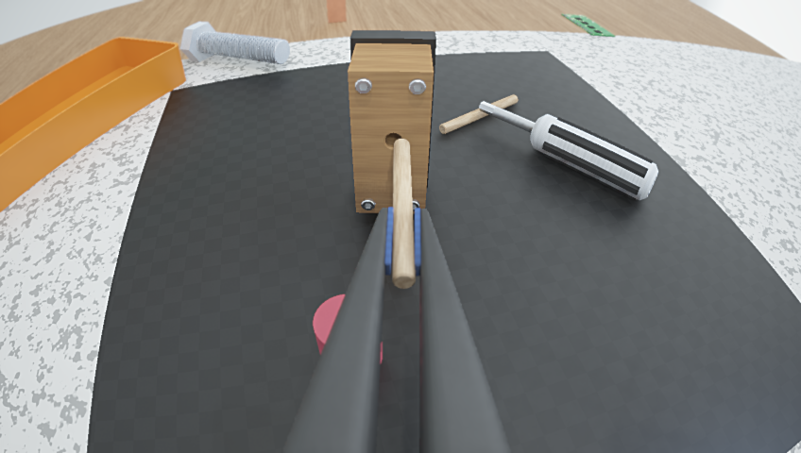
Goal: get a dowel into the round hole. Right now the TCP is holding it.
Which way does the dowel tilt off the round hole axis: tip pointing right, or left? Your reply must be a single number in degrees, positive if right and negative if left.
-1

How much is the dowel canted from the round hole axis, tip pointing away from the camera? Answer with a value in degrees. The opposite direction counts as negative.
2

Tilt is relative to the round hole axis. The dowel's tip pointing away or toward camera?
away

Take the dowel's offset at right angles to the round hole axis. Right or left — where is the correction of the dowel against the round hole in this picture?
Left

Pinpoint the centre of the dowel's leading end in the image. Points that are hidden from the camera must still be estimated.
x=401, y=144

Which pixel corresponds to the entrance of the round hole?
x=393, y=141

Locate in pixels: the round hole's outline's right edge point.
x=402, y=141

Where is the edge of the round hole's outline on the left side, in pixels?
x=385, y=141

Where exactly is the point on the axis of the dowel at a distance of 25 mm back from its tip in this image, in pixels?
x=402, y=183

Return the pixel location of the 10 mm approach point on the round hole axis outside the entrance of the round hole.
x=392, y=156

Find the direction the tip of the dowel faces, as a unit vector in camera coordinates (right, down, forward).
[-0.01, -0.66, 0.75]

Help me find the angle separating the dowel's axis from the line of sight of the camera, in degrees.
31

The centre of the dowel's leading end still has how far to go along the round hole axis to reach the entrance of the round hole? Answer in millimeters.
3.2 mm

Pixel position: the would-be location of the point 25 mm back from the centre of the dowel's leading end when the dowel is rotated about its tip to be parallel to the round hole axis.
x=400, y=185

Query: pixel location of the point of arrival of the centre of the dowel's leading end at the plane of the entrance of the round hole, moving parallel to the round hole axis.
x=401, y=140

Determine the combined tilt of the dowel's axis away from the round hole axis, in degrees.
2
